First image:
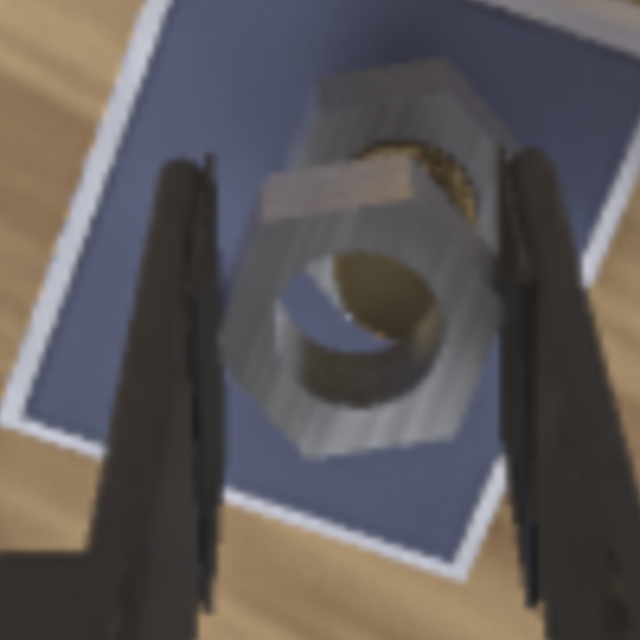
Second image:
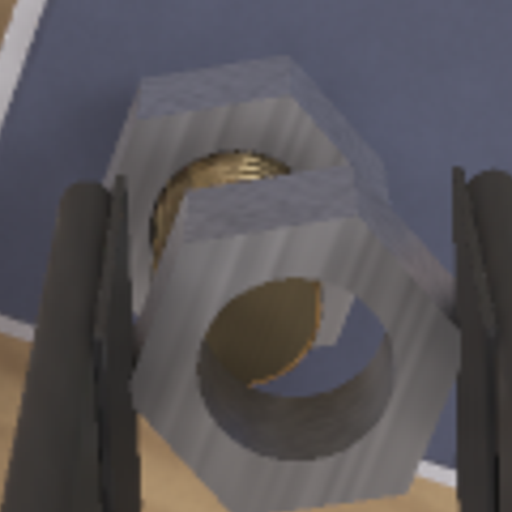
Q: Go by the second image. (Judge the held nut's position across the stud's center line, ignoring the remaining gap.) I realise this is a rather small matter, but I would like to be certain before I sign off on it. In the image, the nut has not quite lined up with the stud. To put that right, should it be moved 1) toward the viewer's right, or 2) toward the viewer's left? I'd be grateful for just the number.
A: 2
